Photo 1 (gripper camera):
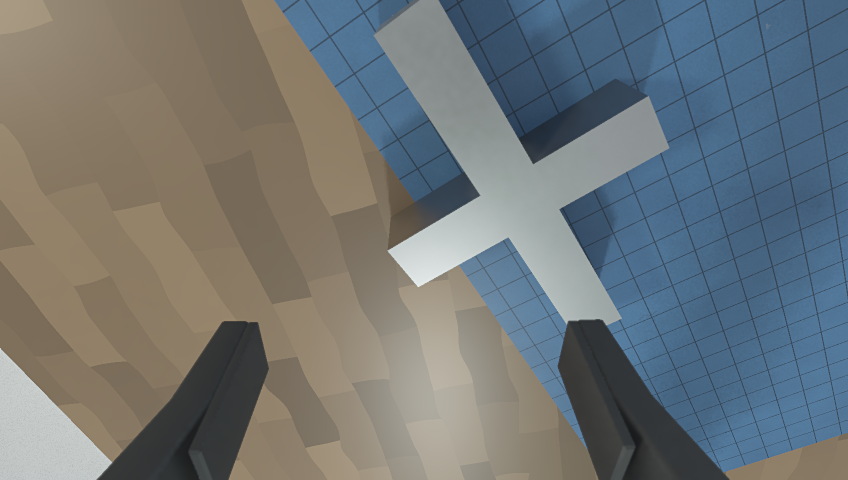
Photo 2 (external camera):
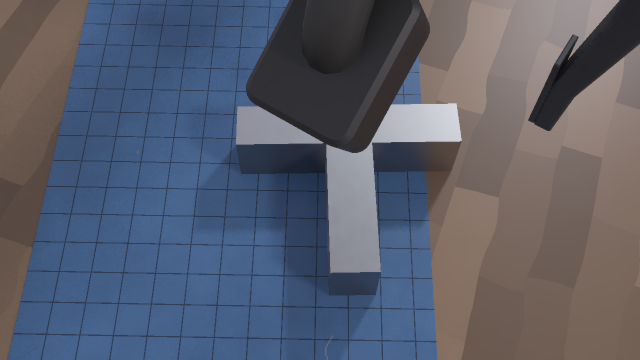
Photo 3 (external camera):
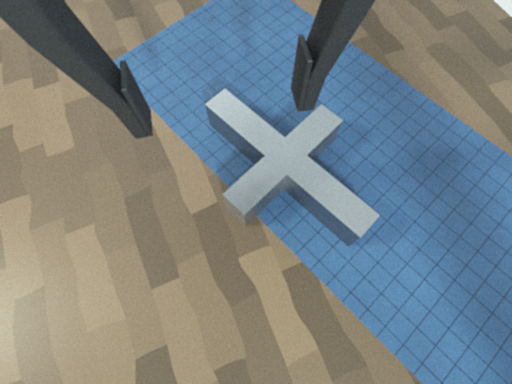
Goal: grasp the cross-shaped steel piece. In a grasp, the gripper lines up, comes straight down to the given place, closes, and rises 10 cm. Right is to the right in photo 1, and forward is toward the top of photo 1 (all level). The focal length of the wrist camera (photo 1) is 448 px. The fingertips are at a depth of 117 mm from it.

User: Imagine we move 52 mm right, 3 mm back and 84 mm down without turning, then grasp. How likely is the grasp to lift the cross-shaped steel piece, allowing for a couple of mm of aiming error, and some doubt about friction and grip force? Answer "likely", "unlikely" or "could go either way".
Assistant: unlikely

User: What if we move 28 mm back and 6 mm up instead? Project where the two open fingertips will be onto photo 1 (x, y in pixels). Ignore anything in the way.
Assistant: (276, 433) and (552, 430)

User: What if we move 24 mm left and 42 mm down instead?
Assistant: (229, 258) and (459, 257)

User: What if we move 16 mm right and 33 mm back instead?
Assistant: (339, 425) and (598, 423)

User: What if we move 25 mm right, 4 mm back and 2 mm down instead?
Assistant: (363, 349) and (648, 347)
